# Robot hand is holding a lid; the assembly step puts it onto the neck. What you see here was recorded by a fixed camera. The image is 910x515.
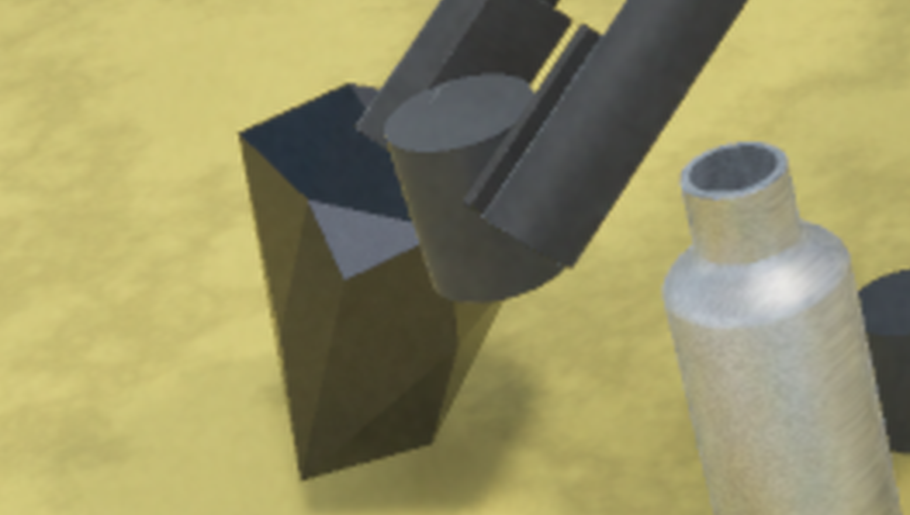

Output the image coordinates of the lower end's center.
[505, 263]
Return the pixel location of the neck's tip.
[733, 168]
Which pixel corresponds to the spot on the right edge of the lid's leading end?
[578, 243]
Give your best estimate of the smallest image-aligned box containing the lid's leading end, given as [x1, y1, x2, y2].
[432, 223, 578, 304]
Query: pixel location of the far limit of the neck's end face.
[725, 143]
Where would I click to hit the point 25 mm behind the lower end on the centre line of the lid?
[466, 136]
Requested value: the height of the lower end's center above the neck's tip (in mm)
1.5 mm
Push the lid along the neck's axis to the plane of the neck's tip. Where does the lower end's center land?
[507, 271]
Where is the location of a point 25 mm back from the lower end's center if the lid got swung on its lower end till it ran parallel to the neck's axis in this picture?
[472, 135]
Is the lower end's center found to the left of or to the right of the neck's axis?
left
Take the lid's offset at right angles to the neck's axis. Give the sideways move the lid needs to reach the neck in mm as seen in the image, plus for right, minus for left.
+40.4 mm
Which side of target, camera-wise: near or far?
Near.
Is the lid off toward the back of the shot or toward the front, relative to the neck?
Toward the front
